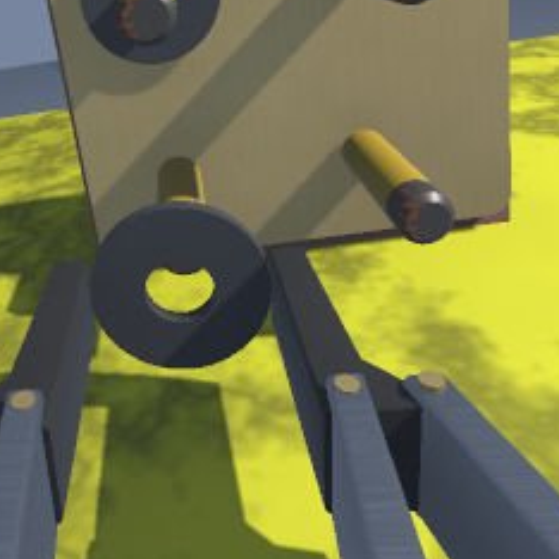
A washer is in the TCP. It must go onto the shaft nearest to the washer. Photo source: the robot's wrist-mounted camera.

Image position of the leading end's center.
(179, 281)
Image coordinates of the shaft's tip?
(184, 253)
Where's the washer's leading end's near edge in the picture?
(175, 200)
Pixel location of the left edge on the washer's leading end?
(92, 284)
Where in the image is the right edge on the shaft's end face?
(205, 252)
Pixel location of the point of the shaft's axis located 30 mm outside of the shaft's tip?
(188, 315)
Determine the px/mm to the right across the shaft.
3.4
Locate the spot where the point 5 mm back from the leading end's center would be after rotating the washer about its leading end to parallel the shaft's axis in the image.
(180, 291)
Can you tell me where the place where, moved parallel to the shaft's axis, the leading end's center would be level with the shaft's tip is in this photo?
(178, 264)
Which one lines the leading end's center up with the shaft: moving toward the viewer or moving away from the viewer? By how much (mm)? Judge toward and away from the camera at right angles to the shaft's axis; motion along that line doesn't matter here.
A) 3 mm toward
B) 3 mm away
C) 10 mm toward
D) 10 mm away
A
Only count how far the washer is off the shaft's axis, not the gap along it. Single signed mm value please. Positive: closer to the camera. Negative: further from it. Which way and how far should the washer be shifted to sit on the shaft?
3
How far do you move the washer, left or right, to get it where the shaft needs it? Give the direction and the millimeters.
2 mm right
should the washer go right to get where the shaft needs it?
yes
